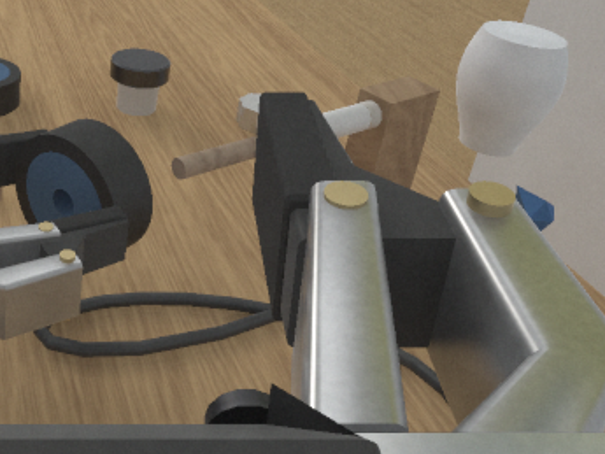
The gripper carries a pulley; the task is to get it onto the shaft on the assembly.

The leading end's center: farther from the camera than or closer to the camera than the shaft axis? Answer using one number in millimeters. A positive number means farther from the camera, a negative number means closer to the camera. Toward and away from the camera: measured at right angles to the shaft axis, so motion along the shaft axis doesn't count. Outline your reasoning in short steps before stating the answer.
Leading end at [101, 183], shaft at [178, 168]
Gap along the axis ≈ 34.8 mm
Pushed straight on, it lands at [177, 162]
Its miss has a component of 1.1 px closer to the camera
Scale that way ≈ 1.51 px/mm
Offset = 1.1 / 1.51 = 0.7 mm
Answer: -0.7
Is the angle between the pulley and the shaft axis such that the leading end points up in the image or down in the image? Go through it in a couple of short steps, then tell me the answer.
Leading end at [101, 183]
10 mm back along its center line: [81, 193]
If it were straight, that would be at [77, 190]
The difference has a component of 4.3 px down in the image
At about 2.86 px/mm, that's 4.3 / 2.86 = 1.5 mm
Its back end leans asin(1.5 / 10) = 9° that way, so its leading end points up in the image
Answer: up
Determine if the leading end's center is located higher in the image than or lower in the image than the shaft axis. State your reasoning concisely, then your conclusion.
Leading end at [101, 183], shaft at [178, 168]
Gap along the axis ≈ 34.8 mm
Pushed straight on, it lands at [177, 162]
Its miss has a component of 6.5 px up in the image
Scale that way ≈ 2.6 px/mm
Offset = 6.5 / 2.6 = 2.5 mm
Answer: higher
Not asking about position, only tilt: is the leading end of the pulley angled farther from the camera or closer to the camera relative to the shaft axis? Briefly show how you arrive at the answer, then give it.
If it were straight, the pulley would be seen about 60° from end-on
It's seen about 49° from end-on
Its back end leans 60 - 49 = 11° closer to the camera, so its leading end points farther from the camera
Answer: farther
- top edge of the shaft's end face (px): [175, 157]
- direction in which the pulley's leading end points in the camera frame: [0.62, -0.32, 0.71]
